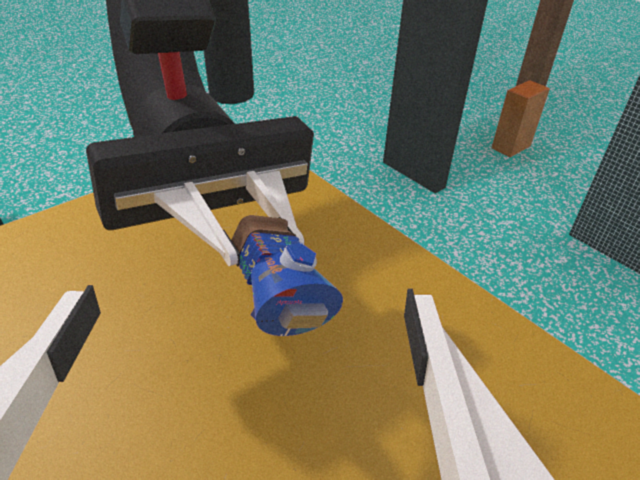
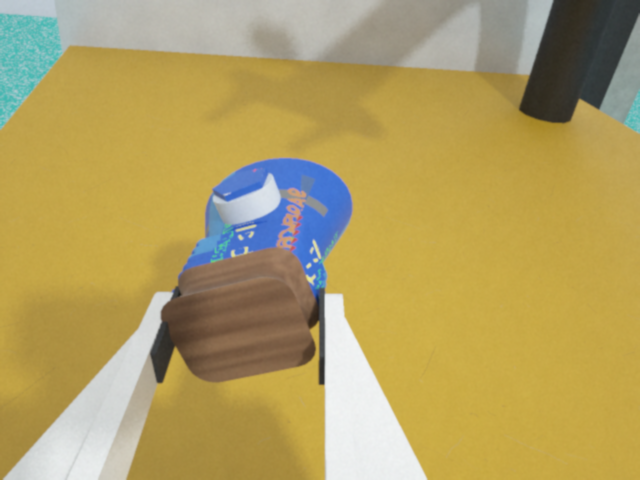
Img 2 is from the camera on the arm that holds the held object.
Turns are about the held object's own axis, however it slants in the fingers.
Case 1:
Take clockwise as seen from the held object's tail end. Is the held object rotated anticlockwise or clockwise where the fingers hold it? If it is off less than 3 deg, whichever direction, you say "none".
anticlockwise

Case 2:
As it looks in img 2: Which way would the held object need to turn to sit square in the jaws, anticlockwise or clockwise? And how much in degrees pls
clockwise, 19 deg

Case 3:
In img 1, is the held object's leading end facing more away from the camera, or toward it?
toward

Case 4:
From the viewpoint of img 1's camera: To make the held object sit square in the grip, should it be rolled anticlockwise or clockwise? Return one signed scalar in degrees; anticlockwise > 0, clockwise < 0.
19
